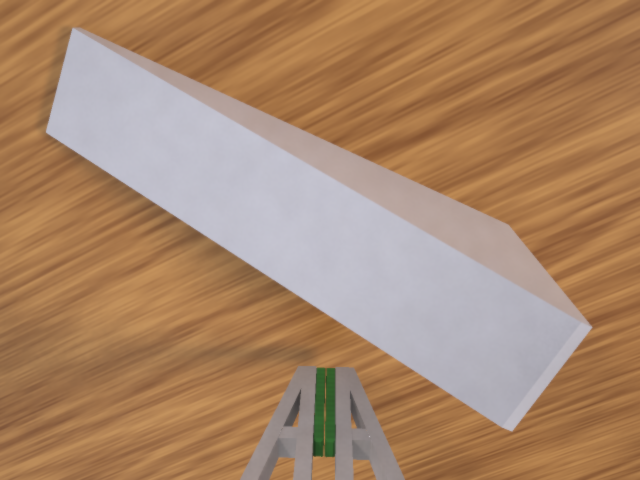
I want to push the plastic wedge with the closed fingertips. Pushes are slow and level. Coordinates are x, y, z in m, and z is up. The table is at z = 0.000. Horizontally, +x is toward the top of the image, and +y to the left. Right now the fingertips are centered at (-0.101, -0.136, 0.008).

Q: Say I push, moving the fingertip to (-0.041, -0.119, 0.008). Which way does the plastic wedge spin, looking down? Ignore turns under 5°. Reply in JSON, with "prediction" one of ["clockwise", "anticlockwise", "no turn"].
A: {"prediction": "clockwise"}
